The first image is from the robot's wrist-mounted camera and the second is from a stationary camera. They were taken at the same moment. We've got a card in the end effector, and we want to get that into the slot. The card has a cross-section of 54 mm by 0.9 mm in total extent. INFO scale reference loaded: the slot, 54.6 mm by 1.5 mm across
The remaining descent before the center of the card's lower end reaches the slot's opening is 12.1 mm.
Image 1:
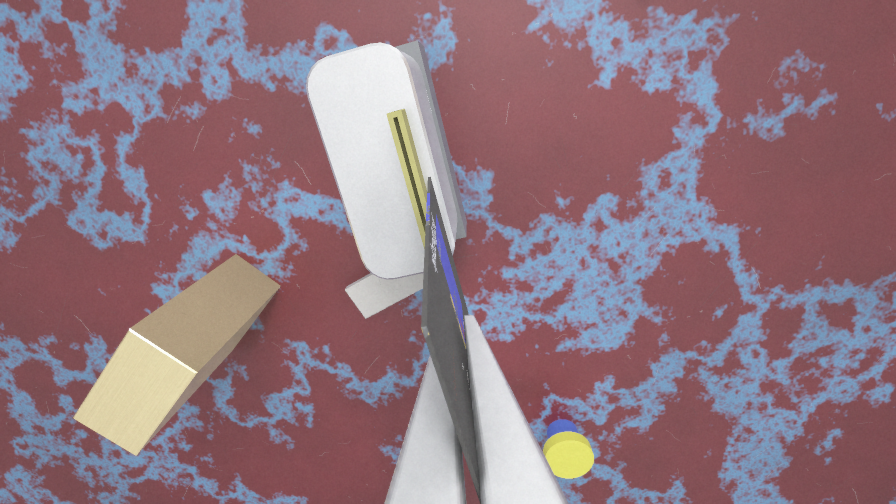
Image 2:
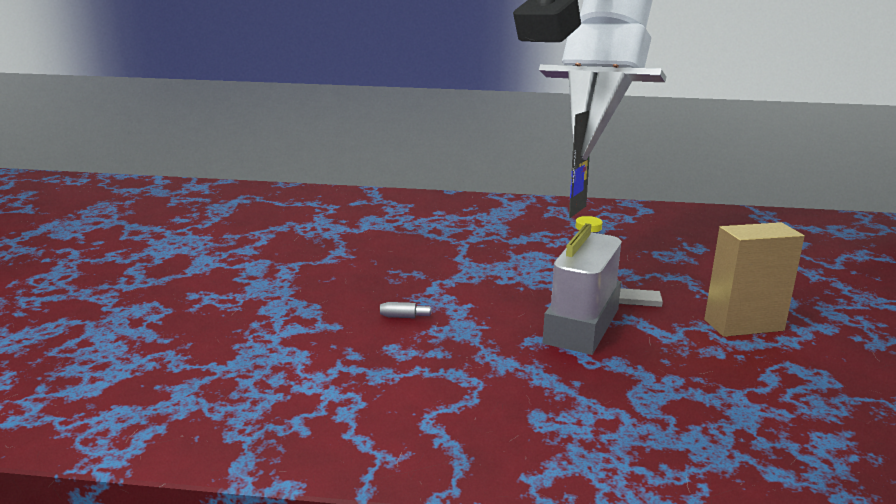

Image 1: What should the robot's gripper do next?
Tilt the card's tail end 6° to the left and 4° nearer to the camera, pivoting on its tip. Move the card 17.0 mm to the left and 13.0 mm nearer to the camera. Then guide it straight in.

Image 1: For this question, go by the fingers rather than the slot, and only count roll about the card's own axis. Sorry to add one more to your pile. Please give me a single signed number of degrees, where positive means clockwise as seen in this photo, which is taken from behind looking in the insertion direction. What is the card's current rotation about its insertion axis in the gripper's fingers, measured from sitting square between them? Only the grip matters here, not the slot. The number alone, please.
-10

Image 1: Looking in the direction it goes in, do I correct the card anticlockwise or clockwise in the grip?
clockwise
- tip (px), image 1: (449, 249)
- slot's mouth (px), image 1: (416, 193)
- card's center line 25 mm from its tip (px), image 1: (452, 284)
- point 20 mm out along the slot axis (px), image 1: (409, 206)
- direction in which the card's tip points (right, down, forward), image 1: [-0.02, -0.42, 0.91]
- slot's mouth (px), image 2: (579, 234)
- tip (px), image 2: (577, 212)
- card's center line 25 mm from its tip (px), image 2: (579, 183)
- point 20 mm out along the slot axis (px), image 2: (581, 211)
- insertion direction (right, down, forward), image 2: [-0.02, 0.92, 0.38]
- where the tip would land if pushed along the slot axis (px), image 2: (576, 225)
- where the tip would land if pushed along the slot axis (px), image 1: (451, 239)
